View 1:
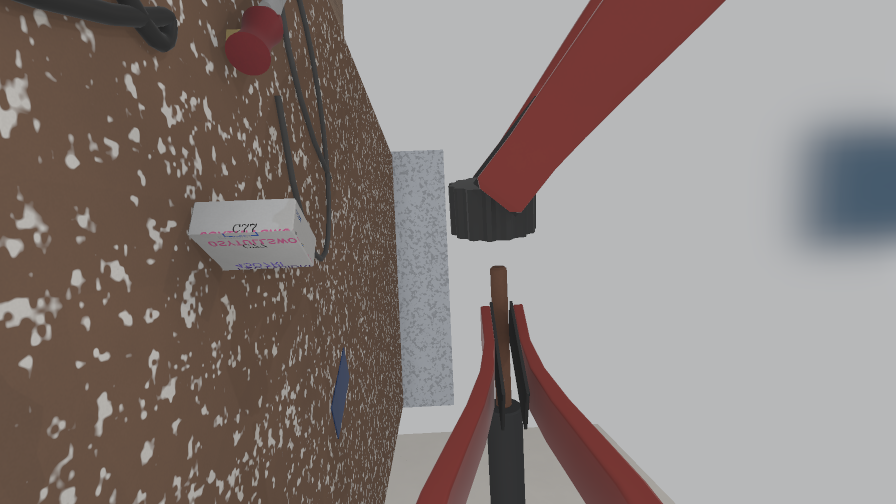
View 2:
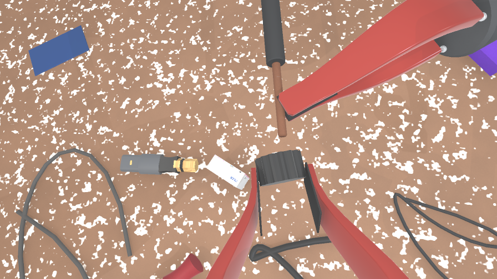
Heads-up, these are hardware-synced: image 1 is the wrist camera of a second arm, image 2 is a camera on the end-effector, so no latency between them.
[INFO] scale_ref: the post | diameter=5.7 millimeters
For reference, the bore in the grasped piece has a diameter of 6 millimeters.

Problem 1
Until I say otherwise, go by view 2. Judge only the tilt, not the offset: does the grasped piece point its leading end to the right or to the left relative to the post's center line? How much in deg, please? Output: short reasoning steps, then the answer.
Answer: Leading end at (277, 155)
10 mm back along its center line: (280, 171)
If it were straight, that would be at (278, 171)
The difference has a component of 2.1 px to the right
At about 1.61 px/mm, that's 2.1 / 1.61 = 1.3 mm
Its tail end leans asin(1.3 / 10) = 7° that way, so its leading end points to the left
Answer: Left, 7 degrees
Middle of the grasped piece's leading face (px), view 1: (493, 230)
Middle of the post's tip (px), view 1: (498, 266)
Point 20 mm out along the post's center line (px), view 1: (495, 208)
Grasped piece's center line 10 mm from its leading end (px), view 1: (492, 201)
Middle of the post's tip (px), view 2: (282, 136)
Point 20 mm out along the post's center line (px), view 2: (285, 167)
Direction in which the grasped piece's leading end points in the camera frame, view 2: [-0.19, -0.96, 0.21]
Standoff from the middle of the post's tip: 12.1 mm
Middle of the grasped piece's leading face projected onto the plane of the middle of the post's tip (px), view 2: (275, 137)
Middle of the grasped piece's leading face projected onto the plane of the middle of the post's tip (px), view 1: (494, 264)
